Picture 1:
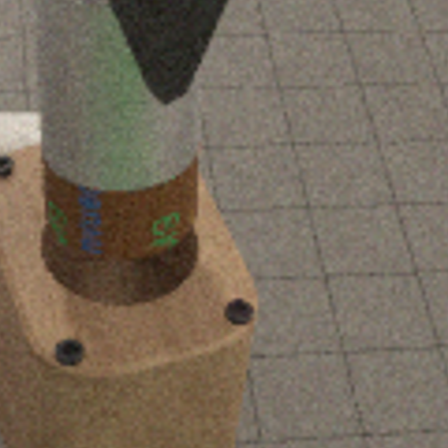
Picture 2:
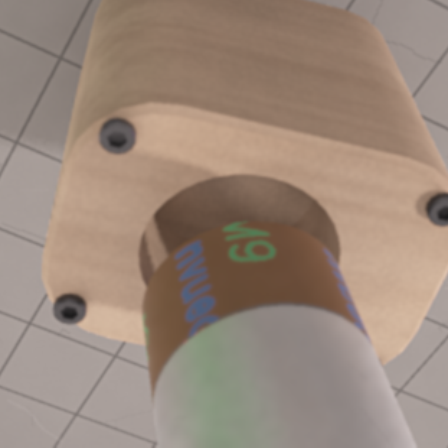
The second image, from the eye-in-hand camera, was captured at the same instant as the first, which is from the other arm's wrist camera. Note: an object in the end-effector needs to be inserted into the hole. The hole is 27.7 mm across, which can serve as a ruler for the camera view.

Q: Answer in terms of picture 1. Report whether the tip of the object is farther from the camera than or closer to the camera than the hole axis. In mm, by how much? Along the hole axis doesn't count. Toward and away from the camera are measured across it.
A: 0.3 mm closer

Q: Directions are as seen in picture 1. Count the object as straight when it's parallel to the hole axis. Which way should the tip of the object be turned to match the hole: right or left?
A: Left

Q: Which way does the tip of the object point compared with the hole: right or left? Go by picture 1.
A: Right

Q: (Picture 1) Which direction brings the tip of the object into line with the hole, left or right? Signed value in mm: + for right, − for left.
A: 0.2

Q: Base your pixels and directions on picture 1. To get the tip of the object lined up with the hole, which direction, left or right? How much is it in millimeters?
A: 0.2 mm right

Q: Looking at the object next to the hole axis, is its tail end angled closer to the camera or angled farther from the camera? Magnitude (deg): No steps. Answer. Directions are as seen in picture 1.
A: 6° farther
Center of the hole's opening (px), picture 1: (120, 244)
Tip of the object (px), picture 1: (121, 210)
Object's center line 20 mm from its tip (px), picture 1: (119, 115)
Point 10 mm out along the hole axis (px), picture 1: (123, 204)
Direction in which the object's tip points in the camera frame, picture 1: [-0.04, 0.83, 0.55]
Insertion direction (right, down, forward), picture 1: [-0.11, 0.77, 0.63]
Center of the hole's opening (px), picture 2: (239, 258)
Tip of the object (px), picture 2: (242, 301)
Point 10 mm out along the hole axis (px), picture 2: (244, 310)
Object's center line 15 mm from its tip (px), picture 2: (268, 394)
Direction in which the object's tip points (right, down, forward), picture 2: [-0.12, -0.45, 0.88]
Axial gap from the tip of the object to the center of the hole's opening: 8.9 mm
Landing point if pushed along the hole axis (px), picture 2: (238, 256)
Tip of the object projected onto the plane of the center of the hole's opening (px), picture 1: (118, 245)

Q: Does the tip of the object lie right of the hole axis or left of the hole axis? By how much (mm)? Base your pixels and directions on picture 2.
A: 0.1 mm left

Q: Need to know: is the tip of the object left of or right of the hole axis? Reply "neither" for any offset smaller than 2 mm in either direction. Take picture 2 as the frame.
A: neither
